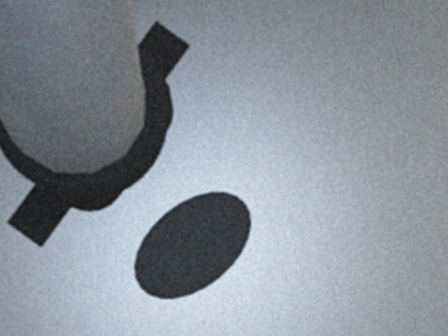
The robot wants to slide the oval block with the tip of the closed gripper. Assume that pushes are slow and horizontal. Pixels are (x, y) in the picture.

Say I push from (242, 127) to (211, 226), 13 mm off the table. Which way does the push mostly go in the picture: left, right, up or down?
down

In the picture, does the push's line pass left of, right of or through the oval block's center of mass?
Right of it

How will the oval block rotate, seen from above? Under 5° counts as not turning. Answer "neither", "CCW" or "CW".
CW
